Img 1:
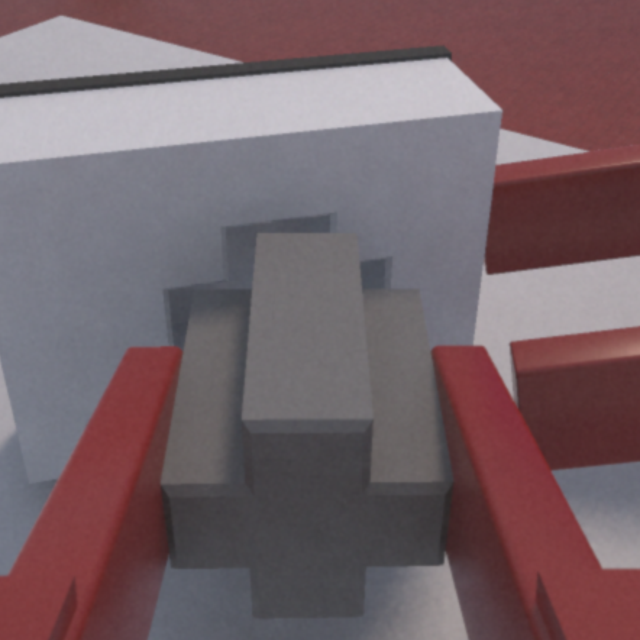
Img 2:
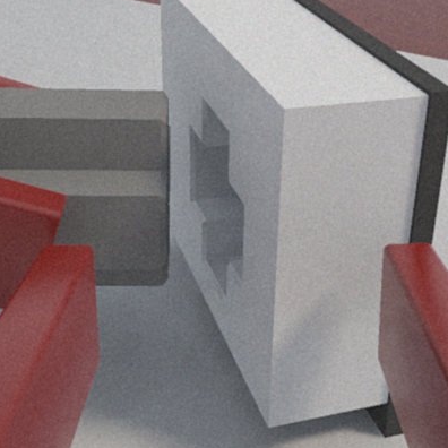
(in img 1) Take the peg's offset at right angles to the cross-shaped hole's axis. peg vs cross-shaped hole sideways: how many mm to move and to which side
3.9 mm, left
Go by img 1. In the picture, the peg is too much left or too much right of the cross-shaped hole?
Too much right
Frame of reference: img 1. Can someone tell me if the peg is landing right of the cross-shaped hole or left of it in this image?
It's landing right of it.
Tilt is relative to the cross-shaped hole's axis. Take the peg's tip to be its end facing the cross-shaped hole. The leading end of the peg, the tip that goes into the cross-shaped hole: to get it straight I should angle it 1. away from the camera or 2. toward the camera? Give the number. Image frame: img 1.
2
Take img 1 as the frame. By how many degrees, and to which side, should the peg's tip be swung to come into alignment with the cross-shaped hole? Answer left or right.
14 degrees, left
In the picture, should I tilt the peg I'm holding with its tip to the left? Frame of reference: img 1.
Yes
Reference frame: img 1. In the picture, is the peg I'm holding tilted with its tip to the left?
No
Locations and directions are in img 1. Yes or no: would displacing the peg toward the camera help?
No
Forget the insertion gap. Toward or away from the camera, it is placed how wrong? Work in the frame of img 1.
Too much toward the camera
